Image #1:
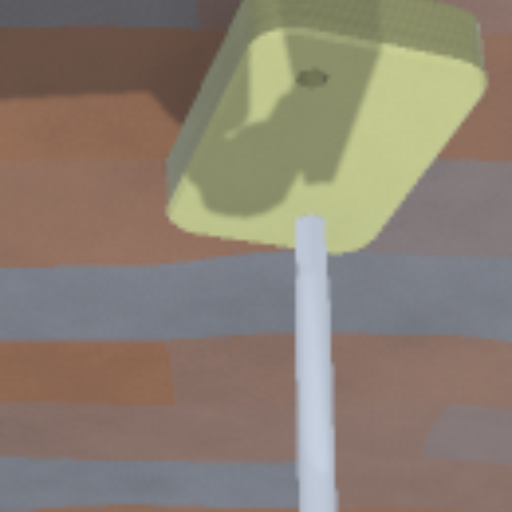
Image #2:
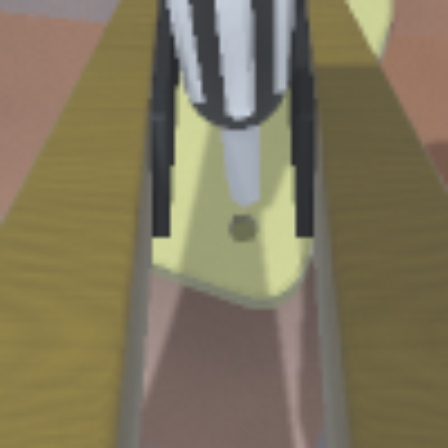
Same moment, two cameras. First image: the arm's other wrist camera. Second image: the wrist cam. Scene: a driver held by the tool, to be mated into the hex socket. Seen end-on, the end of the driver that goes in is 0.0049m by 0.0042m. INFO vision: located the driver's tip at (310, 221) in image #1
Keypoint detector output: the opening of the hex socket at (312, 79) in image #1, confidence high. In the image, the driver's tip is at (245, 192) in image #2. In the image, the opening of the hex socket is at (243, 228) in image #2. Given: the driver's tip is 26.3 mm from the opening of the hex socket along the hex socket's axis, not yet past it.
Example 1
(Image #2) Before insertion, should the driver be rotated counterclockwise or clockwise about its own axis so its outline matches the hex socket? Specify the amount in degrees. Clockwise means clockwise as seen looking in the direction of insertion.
Can't tell exactly from this view: somewhere between 31 degrees clockwise and 6 degrees counterclockwise. I'd look again from closer, or from another side.
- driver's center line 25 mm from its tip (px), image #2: (241, 149)
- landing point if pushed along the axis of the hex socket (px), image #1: (304, 77)
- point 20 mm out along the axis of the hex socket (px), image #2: (238, 199)
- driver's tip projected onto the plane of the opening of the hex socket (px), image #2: (250, 230)
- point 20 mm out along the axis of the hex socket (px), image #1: (316, 187)
